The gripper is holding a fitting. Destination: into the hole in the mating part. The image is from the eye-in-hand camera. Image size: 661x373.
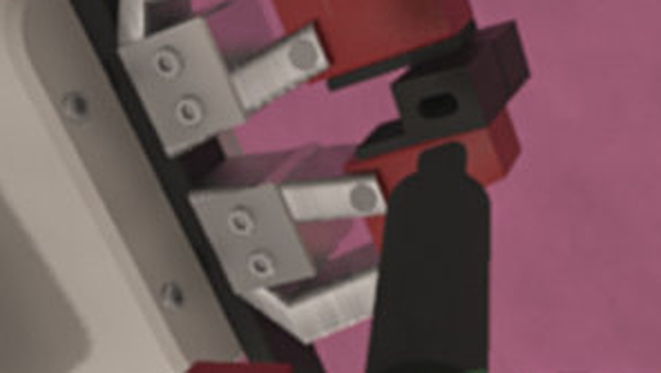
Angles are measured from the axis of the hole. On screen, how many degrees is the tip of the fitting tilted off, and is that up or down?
11°, up

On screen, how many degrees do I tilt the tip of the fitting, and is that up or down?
11°, down

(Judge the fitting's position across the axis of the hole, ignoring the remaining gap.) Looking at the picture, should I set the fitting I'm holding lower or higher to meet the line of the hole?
lower

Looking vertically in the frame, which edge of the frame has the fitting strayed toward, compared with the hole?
The top edge

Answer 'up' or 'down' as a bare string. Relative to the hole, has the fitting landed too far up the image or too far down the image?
up

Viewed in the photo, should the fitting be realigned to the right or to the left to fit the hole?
Left

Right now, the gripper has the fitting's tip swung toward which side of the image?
Left

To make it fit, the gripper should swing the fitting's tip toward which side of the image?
Right

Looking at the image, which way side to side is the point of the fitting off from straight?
Left
